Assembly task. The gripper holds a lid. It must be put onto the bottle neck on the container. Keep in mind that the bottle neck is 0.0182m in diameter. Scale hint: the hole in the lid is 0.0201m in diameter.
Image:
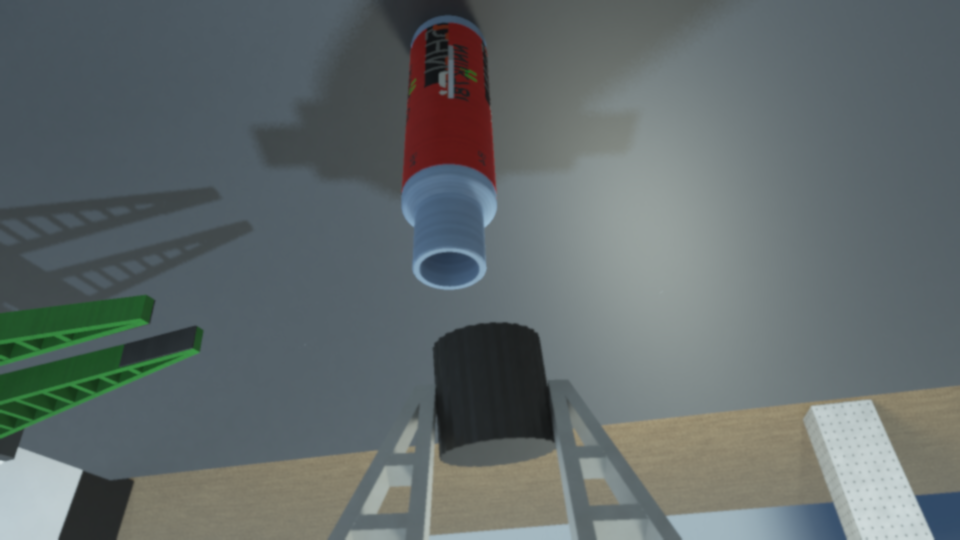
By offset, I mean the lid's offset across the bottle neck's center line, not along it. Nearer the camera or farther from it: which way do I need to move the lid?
Farther from it.
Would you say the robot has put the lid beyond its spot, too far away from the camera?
No
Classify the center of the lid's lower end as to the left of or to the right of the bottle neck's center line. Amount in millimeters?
right, 8.2 mm
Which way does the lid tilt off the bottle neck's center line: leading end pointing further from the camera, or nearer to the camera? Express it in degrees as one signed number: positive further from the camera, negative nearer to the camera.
-5
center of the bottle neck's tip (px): (449, 269)
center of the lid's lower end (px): (486, 345)
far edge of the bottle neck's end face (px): (450, 290)
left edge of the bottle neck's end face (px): (412, 270)
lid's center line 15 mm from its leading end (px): (493, 411)
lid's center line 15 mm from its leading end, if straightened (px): (489, 409)
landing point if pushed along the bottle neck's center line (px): (482, 264)
